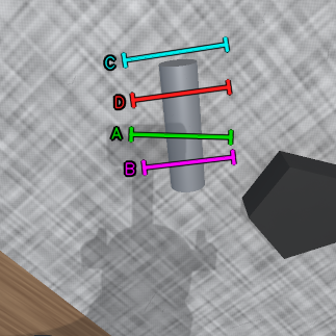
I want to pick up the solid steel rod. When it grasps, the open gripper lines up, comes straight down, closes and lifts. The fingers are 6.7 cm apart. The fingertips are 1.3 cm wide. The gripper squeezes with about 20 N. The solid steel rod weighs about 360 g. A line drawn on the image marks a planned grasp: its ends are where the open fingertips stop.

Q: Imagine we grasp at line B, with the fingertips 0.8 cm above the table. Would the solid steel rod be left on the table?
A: No
